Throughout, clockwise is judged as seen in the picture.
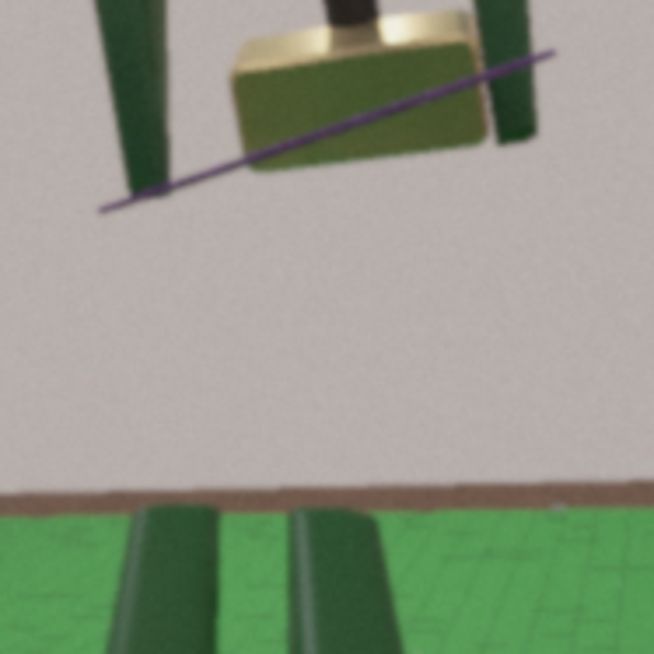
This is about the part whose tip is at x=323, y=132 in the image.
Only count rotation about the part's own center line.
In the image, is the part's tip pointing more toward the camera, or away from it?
Toward

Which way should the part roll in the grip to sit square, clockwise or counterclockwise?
Clockwise
